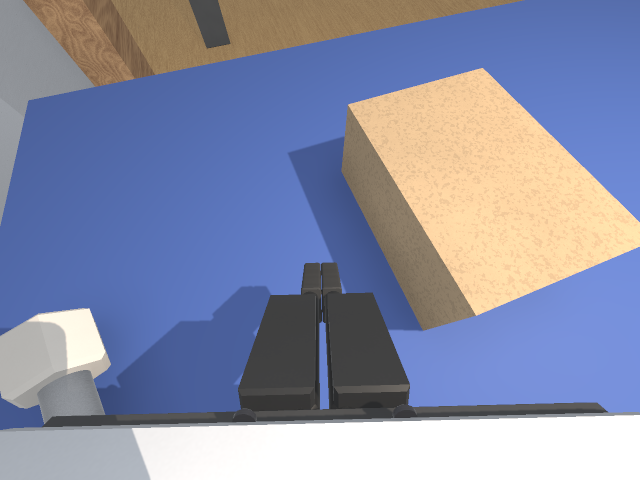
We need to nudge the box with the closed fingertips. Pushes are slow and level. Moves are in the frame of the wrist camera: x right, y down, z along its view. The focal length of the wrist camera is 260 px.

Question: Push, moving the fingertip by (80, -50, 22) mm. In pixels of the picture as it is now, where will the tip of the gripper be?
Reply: (446, 192)

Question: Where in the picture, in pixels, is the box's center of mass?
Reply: (453, 195)

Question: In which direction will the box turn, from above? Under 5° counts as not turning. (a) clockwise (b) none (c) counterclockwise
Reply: b
